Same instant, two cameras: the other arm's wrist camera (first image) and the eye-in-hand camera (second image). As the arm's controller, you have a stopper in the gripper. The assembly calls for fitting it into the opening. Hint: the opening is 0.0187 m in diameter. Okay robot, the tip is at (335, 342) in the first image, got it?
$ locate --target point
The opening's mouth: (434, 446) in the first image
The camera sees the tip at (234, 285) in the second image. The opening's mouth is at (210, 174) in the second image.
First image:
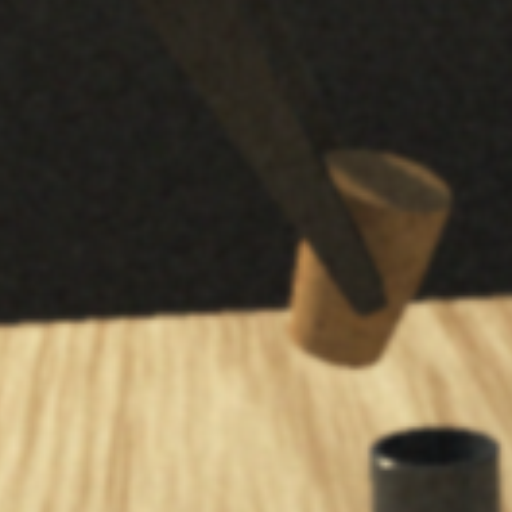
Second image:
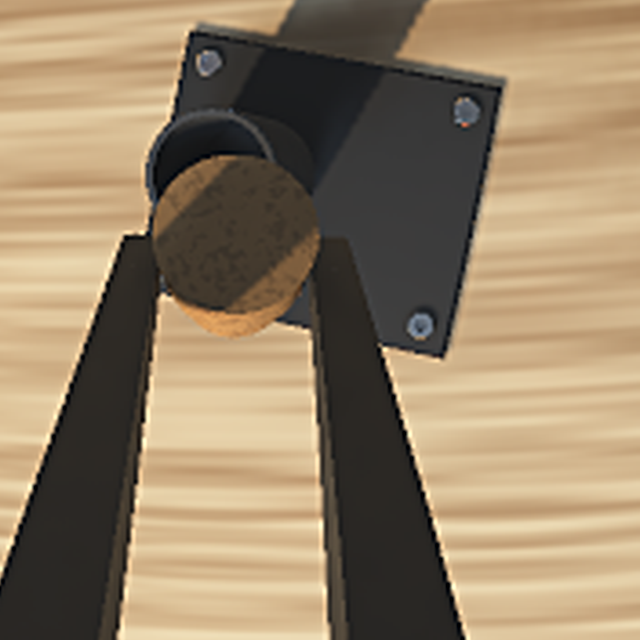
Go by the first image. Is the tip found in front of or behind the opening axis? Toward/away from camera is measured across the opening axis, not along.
in front
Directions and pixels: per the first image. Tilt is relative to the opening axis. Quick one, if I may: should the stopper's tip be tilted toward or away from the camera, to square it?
Toward
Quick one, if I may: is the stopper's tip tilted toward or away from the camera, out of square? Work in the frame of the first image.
Away
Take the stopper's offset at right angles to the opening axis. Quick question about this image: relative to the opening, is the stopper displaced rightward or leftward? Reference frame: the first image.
It's displaced leftward.
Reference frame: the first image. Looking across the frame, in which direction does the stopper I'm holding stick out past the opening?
To the left.
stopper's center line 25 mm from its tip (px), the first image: (381, 198)
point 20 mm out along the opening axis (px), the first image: (431, 327)
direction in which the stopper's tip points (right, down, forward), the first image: [-0.29, 0.81, 0.52]
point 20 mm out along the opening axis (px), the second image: (175, 173)
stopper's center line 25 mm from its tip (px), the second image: (235, 239)
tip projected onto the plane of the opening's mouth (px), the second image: (264, 274)
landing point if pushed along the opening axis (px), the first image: (341, 469)
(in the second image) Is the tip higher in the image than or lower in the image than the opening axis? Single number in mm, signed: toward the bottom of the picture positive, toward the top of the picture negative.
15.5
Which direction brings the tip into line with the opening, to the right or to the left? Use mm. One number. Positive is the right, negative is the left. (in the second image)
-8.6
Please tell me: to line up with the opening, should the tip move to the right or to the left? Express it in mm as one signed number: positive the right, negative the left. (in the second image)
-8.6
